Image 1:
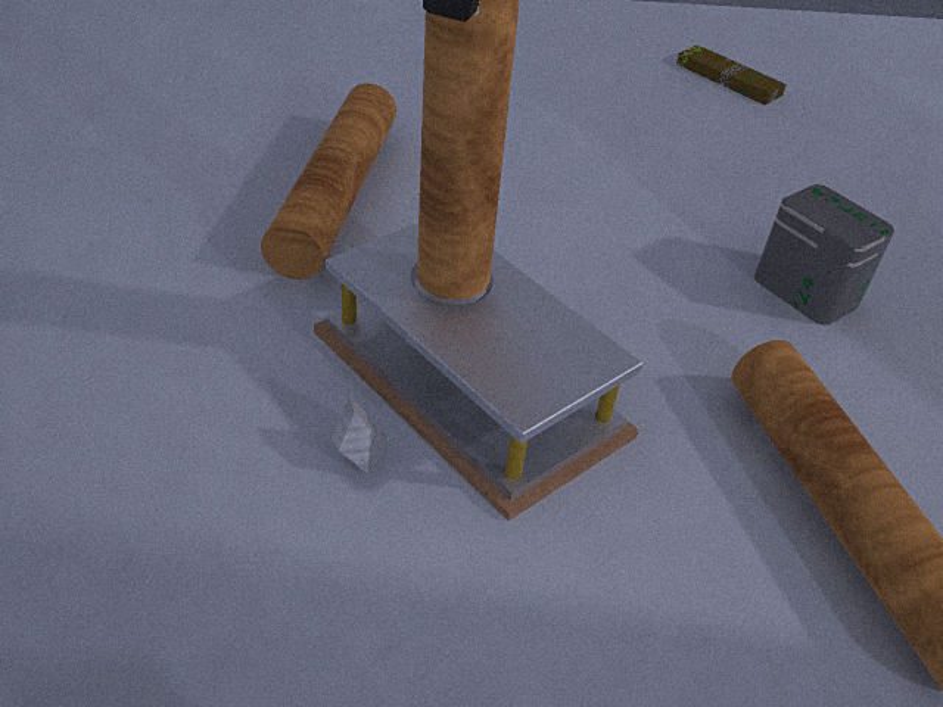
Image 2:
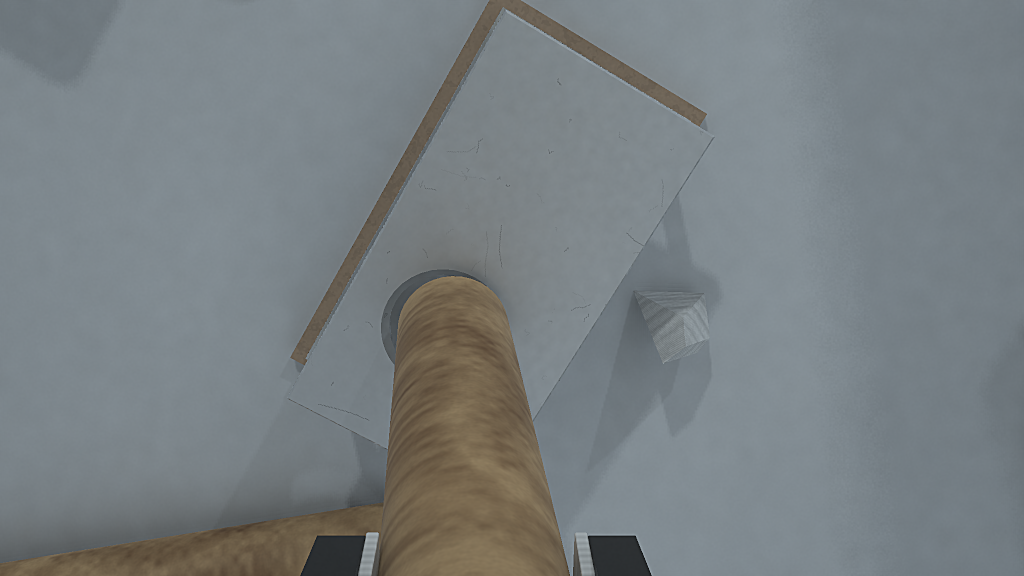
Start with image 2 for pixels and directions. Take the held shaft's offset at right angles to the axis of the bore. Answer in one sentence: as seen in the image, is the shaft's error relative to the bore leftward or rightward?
Its error is rightward.

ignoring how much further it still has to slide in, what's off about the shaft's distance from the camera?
it's too close

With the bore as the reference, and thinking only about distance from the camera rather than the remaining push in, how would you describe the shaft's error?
Closer to the camera than the target

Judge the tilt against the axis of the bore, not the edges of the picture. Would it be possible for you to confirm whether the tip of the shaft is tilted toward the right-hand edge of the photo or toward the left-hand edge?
It is tilted toward the left-hand edge.

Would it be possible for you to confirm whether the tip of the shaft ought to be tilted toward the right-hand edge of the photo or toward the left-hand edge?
It ought to be tilted toward the right-hand edge.

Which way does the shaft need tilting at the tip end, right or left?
Right
